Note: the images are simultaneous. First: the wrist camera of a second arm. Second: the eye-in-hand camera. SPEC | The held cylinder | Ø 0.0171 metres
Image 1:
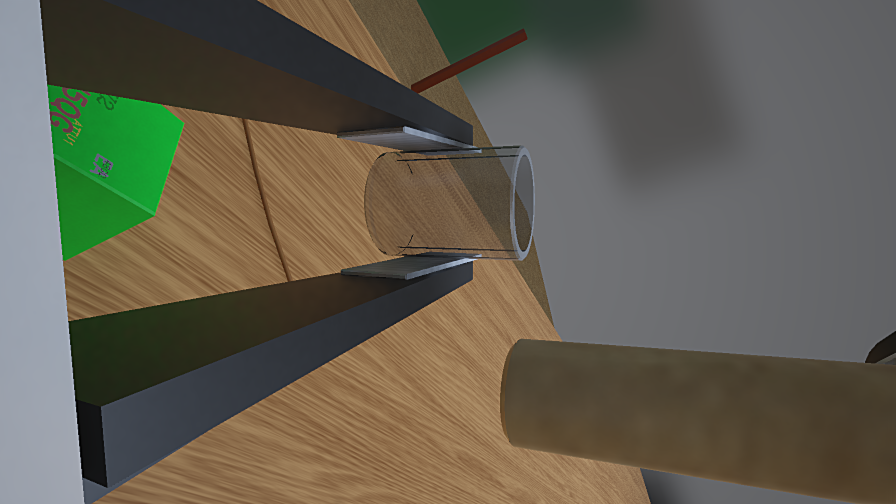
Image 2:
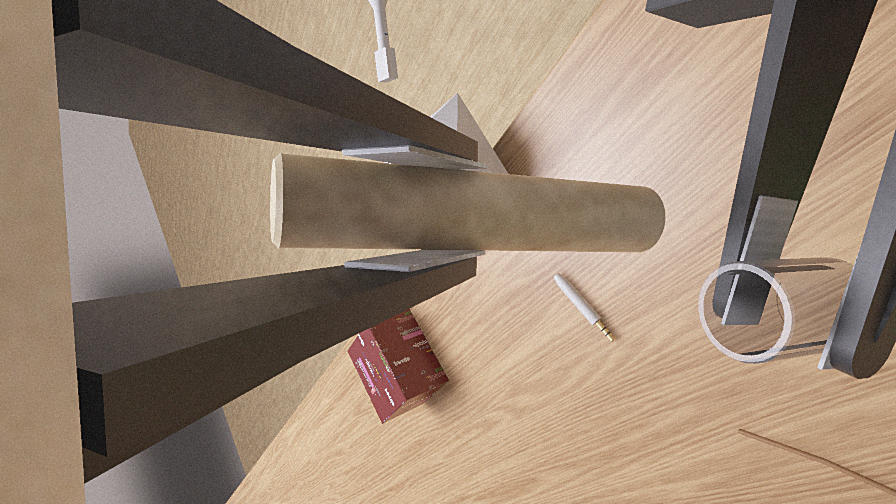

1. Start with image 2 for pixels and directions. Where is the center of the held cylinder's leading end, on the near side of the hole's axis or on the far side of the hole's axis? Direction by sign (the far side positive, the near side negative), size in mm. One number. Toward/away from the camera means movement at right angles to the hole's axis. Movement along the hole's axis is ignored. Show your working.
Image 2: tip at (641, 219), hole at (740, 312)
Image 1: tip at (513, 390), hole at (524, 203)
Let g be the gap along the axis, d the offset away from image 2's camera, and s the offset downward in image 2
s ≈ -22.4 mm
In image 2 it looks 17.3 mm out along the axis: 0.61 g + 0.78 d + 0.13 s = 17.3
In image 1 it looks -1.5 mm out along the axis: 0.98 g + 0.06 d + 0.19 s = -1.5
Solving: g = 1.3 mm, d = 24.9 mm
Answer: 24.9
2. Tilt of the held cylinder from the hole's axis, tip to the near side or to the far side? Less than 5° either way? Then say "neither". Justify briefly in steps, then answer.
Tip at (641, 219)
50 mm back along its center line: (468, 210)
If it were straight, that would be at (463, 220)
The difference has a component of 5.3 px to the near side
At about 1.9 px/mm, that's 5.3 / 1.9 = 2.8 mm
Its tail end leans asin(2.8 / 50) = 3° that way, so its tip points to the far side
Answer: neither
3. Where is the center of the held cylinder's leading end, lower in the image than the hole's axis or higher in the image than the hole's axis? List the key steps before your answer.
Tip at (641, 219), hole at (740, 312)
Gap along the axis ≈ 1.1 mm
Pushed straight in, it lands at (644, 219)
Its miss has a component of 95.6 px toward the top of the picture
Scale that way ≈ 4.27 px/mm
Offset = 95.6 / 4.27 = 22.4 mm
Answer: Higher
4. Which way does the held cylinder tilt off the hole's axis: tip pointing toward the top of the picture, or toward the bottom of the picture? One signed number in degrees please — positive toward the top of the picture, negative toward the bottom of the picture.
-2
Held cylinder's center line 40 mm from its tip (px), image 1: (811, 425)
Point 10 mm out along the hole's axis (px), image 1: (580, 203)
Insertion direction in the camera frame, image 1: [-0.94, -0.03, 0.35]
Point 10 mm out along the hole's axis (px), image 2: (705, 315)
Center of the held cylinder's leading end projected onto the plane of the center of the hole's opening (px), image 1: (506, 389)
